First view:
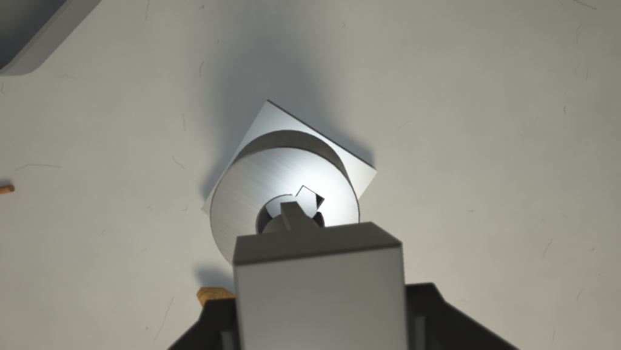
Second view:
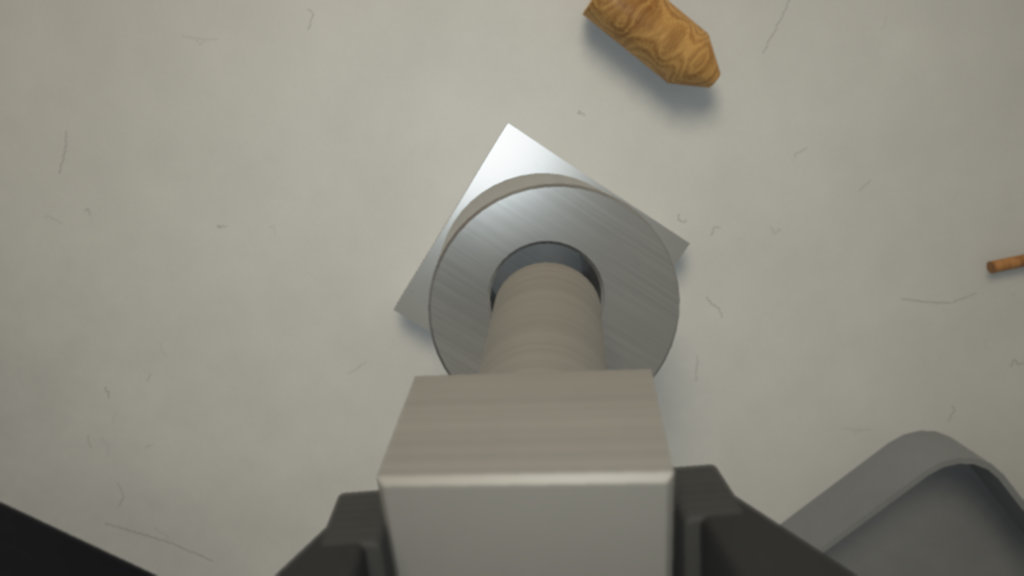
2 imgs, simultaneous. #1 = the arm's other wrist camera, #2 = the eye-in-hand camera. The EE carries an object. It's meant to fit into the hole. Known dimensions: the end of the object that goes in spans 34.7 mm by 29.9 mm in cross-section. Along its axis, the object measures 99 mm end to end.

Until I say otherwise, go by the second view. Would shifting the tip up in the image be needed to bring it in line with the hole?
No
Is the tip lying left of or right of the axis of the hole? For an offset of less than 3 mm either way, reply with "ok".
ok
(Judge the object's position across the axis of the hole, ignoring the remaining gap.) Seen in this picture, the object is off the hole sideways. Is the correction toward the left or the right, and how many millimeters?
Toward the right, 1.3 mm
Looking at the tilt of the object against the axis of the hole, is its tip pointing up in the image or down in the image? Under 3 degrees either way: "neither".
Up
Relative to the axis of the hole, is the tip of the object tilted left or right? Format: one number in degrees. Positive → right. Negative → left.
6.3
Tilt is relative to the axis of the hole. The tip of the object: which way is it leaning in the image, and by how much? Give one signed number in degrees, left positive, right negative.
-6.3°
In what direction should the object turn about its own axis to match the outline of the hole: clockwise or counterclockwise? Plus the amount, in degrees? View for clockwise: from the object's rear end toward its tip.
36.9 degrees clockwise
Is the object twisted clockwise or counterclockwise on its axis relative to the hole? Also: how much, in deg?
36.9 degrees counterclockwise
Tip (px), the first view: (292, 242)
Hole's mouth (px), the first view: (290, 227)
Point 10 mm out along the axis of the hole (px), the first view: (289, 235)
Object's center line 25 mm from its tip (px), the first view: (297, 256)
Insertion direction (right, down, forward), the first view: [-0.01, -0.27, 0.96]
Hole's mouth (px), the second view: (546, 299)
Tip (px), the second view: (547, 312)
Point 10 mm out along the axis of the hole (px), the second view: (549, 307)
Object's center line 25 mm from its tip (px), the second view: (544, 355)
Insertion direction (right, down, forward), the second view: [-0.03, -0.24, 0.97]
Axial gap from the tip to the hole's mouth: 18.0 mm
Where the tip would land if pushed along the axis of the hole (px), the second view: (541, 297)
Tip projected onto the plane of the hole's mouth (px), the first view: (292, 228)
